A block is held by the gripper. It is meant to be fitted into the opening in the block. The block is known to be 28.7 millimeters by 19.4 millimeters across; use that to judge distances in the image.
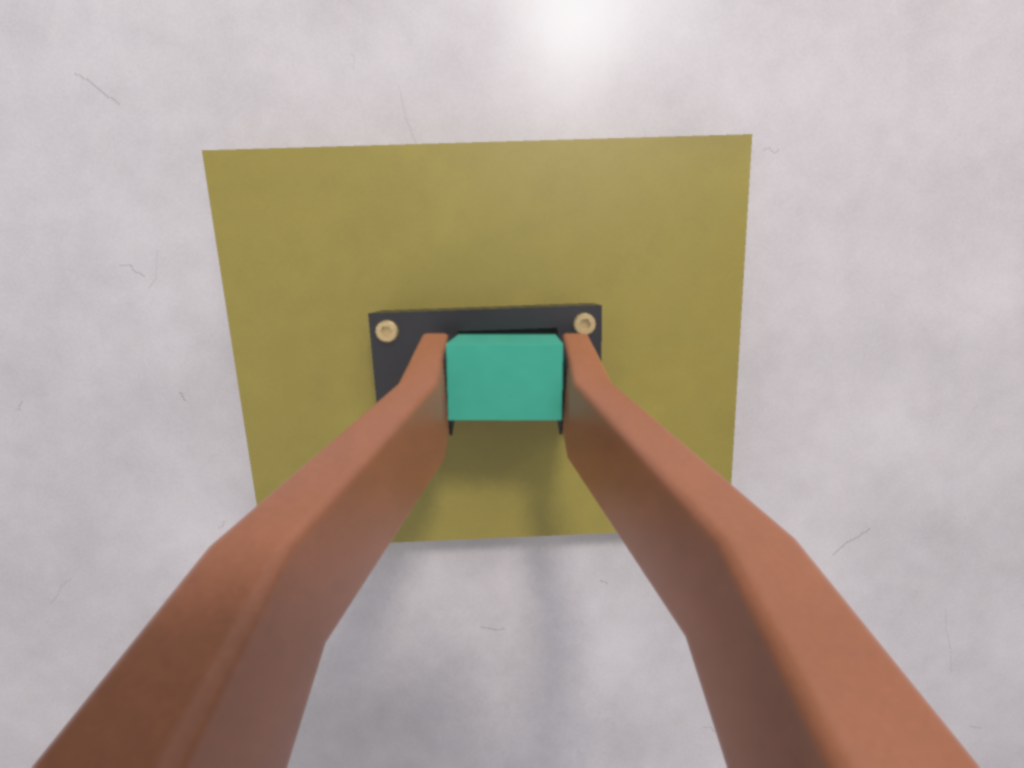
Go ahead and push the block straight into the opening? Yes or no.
Yes. It's lined up and straight, so guide it straight in.
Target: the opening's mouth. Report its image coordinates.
(508, 363)
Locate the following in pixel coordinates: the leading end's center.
(507, 366)
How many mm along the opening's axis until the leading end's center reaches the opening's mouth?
Unclear from nearly end-on: about 0 to 12 mm. A side view would settle it.
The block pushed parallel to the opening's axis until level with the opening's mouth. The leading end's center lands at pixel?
(507, 364)
